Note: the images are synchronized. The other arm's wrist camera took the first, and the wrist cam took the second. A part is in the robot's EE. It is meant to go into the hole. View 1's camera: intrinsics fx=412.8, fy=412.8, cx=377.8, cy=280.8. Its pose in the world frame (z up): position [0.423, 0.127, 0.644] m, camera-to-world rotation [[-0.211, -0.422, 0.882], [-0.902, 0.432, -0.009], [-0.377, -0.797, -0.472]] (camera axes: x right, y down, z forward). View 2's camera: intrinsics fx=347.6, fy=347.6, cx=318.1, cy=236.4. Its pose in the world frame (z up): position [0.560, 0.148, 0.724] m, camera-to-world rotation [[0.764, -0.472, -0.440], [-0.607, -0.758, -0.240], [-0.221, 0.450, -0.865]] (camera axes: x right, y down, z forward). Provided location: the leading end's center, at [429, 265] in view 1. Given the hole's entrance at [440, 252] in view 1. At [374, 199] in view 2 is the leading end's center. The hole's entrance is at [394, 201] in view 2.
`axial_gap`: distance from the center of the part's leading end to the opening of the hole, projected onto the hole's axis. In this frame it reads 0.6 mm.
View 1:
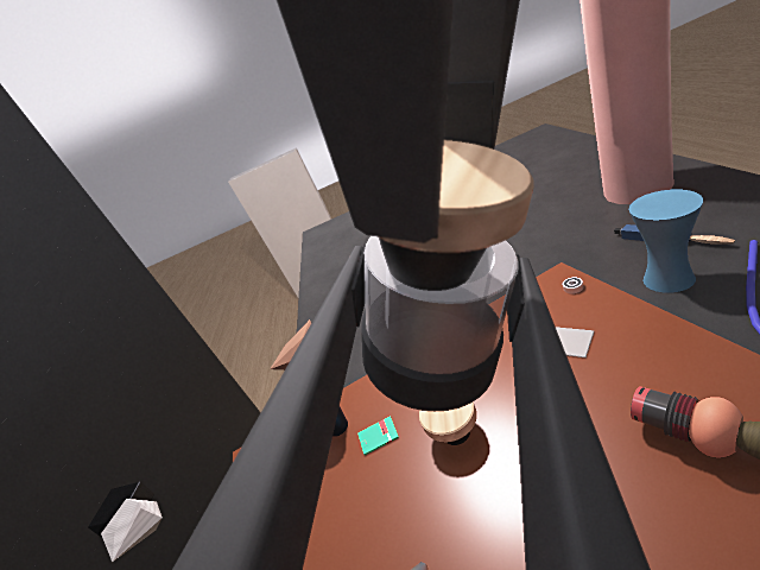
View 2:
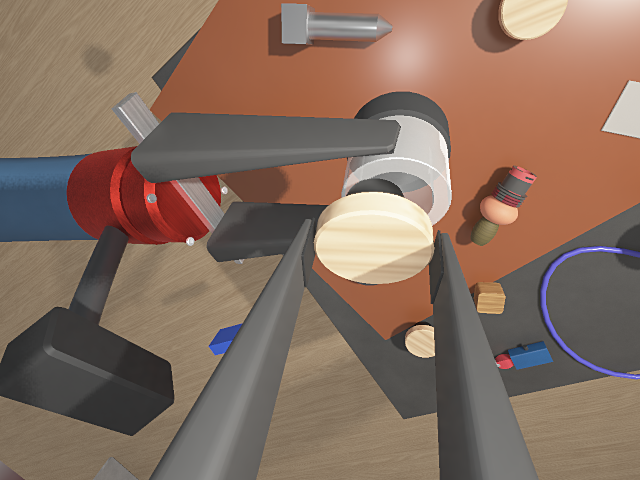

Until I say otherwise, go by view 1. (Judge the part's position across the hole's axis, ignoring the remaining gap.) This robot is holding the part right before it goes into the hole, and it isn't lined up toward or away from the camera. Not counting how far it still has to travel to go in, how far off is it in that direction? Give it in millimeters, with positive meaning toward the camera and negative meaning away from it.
+7.6 mm
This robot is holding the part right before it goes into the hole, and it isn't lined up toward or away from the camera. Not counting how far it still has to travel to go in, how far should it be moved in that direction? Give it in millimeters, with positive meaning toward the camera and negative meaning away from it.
-7.6 mm
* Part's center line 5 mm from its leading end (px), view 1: [431, 249]
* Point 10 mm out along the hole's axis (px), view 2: [393, 219]
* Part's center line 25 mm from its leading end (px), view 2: [372, 247]
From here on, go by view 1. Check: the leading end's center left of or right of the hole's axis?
Left
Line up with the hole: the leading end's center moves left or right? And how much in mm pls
Right, 2.6 mm
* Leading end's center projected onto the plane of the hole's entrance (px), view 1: [429, 266]
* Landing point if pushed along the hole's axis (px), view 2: [374, 198]
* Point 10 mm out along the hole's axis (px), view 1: [443, 221]
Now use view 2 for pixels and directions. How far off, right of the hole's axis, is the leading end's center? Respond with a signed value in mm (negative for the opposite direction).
-8.0
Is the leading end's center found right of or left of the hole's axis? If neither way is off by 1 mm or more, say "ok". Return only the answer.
Left
